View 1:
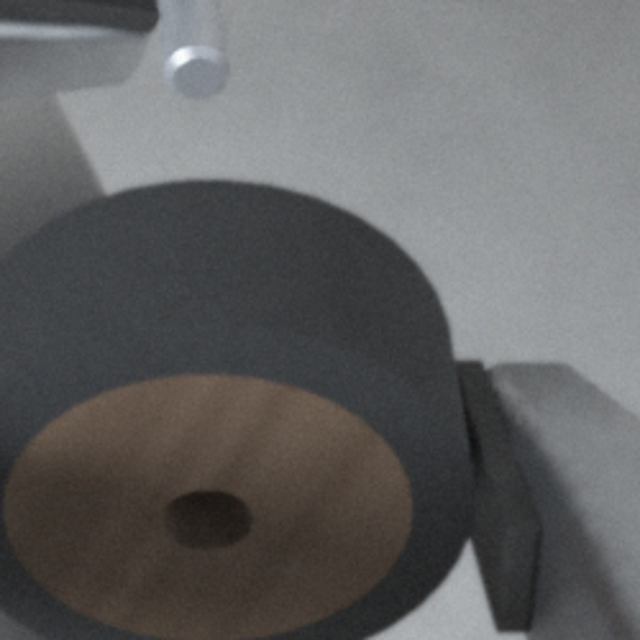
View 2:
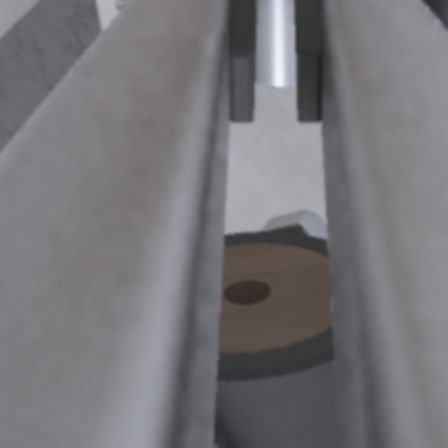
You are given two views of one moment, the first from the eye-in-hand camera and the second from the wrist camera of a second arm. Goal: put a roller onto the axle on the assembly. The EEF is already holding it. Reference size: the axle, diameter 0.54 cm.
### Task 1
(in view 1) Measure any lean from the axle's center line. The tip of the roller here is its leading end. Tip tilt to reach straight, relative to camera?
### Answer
4.6° toward the camera.
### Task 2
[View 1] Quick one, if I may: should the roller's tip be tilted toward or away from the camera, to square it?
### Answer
Toward
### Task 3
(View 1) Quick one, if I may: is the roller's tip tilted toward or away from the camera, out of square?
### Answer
Away
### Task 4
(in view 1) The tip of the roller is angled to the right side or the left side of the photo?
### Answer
It is angled to the right side.
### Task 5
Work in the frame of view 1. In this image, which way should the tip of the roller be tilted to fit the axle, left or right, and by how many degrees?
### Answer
Left, 3.3 degrees
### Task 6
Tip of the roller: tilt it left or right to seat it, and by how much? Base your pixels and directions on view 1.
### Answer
Left by 3.3°
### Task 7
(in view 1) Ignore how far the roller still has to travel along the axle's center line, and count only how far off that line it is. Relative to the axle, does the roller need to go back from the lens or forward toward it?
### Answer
Forward toward the lens, 4 mm.
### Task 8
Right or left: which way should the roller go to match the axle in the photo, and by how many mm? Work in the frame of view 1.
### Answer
Right, 1 mm
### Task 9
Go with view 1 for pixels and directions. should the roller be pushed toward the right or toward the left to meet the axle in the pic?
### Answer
toward the right
